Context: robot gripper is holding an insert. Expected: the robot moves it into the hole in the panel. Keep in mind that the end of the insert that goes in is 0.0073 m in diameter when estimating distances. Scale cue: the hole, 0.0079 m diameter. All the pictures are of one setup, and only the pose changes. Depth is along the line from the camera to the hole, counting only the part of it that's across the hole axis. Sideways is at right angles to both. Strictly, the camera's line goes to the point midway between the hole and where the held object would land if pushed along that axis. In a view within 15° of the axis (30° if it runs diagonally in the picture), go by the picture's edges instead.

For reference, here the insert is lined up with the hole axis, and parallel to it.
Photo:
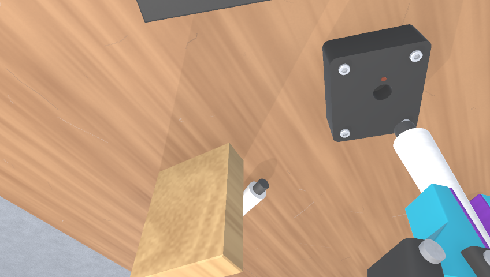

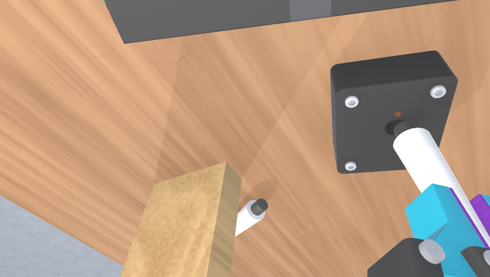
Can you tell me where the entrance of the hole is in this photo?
(395, 127)
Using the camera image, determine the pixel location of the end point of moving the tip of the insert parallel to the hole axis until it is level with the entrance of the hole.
(403, 127)
